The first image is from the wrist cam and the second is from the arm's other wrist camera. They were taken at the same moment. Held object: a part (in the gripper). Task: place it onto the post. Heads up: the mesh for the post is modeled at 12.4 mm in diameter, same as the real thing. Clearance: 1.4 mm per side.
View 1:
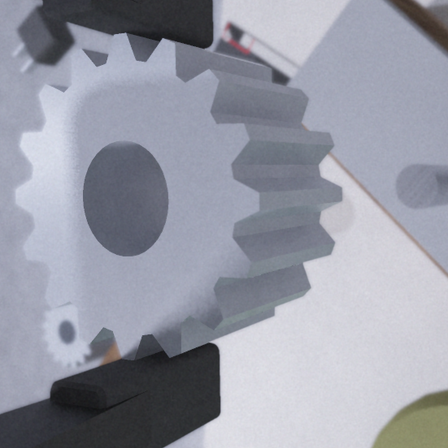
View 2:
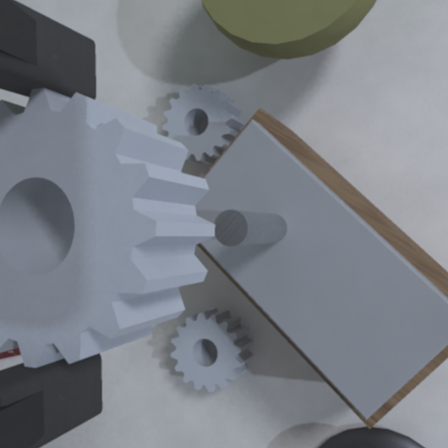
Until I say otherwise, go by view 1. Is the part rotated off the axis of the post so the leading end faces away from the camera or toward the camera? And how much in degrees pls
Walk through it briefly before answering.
Leading end at (226, 192)
10 mm back along its center line: (180, 195)
If it were straight, that would be at (181, 194)
The difference has a component of 0.4 px away from the camera
At about 5.31 px/mm, that's 0.4 / 5.31 = 0.1 mm
Its tail end leans asin(0.1 / 10) = 1° that way, so its leading end points toward the camera
=> toward, 1°
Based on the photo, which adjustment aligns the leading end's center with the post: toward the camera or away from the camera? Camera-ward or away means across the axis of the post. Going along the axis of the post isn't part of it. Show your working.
View 1: leading end at (226, 192), post at (416, 186)
View 2: leading end at (112, 228), post at (230, 228)
Let g be the gap along the axis, d the offset away from view 1's camera, and s the offset downward in view 1
s ≈ -0.5 mm
In view 1 it looks 30.8 mm out along the axis: 0.36 g + 0.93 d = 30.8
In view 2 it looks 22.6 mm out along the axis: 0.38 g - 0.92 d + 0.04 s = 22.6
Solving: g = 72.1 mm, d = 5.2 mm
=> toward
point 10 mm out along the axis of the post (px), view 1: (402, 187)
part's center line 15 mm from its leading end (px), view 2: (57, 227)
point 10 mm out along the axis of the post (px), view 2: (218, 227)
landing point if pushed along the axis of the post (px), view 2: (245, 229)
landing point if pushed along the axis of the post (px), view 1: (398, 185)
